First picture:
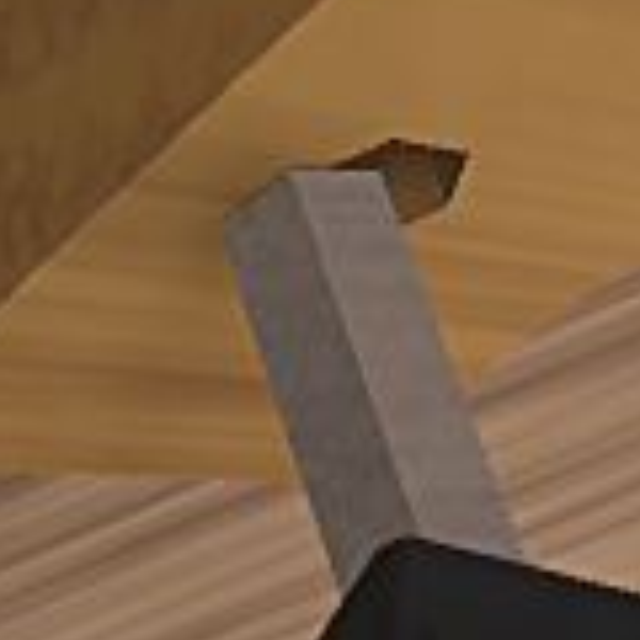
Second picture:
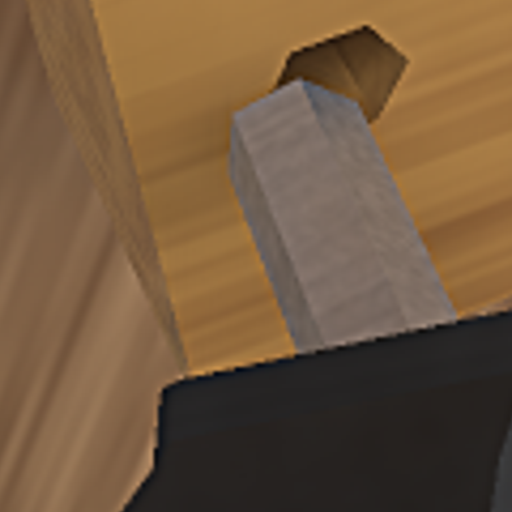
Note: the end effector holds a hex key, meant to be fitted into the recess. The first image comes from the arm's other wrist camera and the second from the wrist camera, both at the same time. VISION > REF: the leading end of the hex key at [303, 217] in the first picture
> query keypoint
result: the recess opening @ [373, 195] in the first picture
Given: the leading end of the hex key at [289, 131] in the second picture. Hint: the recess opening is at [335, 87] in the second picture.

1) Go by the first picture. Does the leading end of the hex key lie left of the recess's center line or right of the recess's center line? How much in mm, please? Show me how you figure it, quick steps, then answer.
Leading end at [303, 217], recess at [373, 195]
Gap along the axis ≈ 0.7 mm
Pushed straight in, it lands at [298, 203]
Its miss has a component of 73.7 px left
Scale that way ≈ 22.19 px/mm
Offset = 73.7 / 22.19 = 3.3 mm
Answer: left, 3.3 mm

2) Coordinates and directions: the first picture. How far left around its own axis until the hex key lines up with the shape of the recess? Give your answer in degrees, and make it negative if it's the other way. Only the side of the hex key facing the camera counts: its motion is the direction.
-16

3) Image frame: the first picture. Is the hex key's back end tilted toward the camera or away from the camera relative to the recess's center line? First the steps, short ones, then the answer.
If it were straight, the hex key would be seen about 63° from end-on
It's seen about 55° from end-on
Its back end leans 63 - 55 = 8° toward the camera, so its leading end points away from the camera
Answer: toward

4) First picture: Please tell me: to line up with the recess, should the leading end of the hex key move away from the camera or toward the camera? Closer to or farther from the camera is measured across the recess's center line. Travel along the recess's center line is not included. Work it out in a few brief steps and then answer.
The first picture: leading end at [303, 217], recess at [373, 195]
The second picture: leading end at [289, 131], recess at [335, 87]
Let g be the gap along the axis, d the offset away from the first picture's camera, and s the offset to the right in the first picture
s ≈ -3.3 mm
In the first picture it looks -0.1 mm out along the axis: 0.89 g + 0.45 d + 0.01 s = -0.1
In the second picture it looks -3.6 mm across the axis (right is positive): 0.55 d + 0.84 s = -3.6
Solving: g = 0.7 mm, d = -1.5 mm
Answer: away

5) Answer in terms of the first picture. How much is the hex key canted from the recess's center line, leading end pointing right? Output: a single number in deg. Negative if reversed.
-1

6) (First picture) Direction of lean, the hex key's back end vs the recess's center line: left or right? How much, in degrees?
right, 1°
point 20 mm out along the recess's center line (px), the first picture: [509, 594]
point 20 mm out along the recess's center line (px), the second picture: [480, 338]
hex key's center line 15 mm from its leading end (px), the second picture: [364, 307]
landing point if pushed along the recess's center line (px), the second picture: [285, 123]
